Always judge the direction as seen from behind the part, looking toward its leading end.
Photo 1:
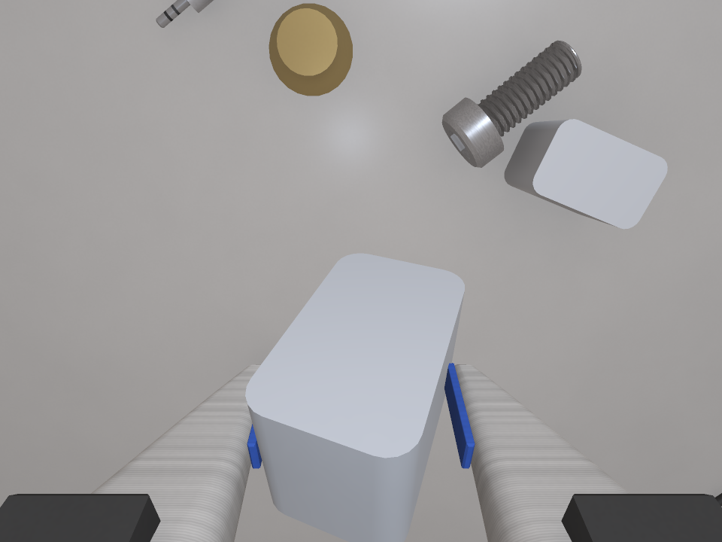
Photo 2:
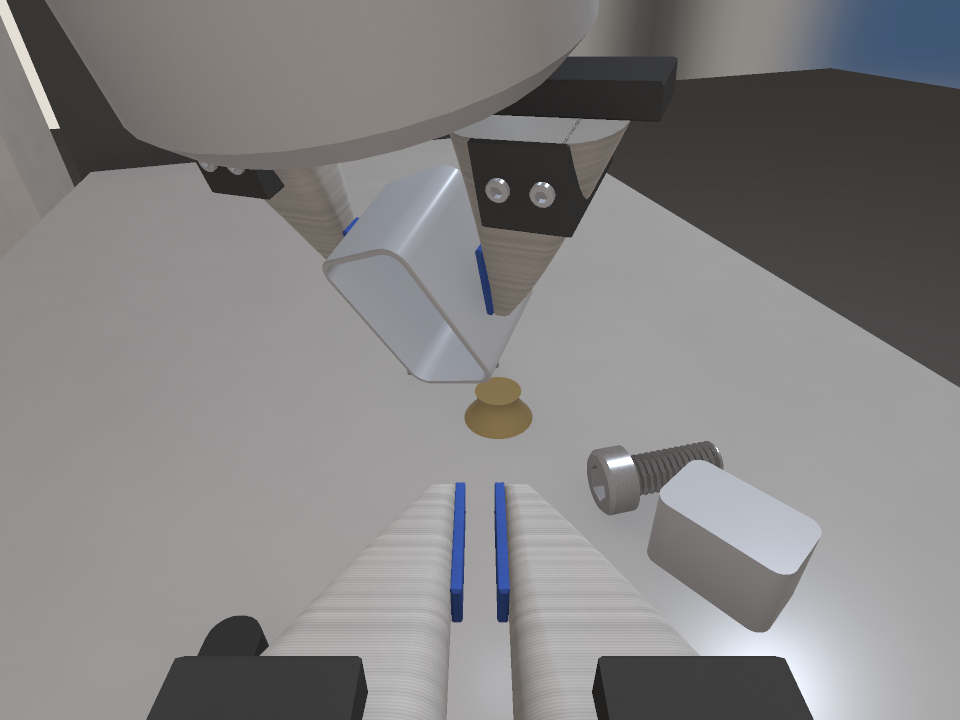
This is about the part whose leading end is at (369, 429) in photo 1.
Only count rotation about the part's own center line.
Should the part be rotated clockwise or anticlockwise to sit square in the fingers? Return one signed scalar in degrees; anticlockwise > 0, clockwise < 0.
+21

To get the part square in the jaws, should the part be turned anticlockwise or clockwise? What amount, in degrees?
Anticlockwise, 21°
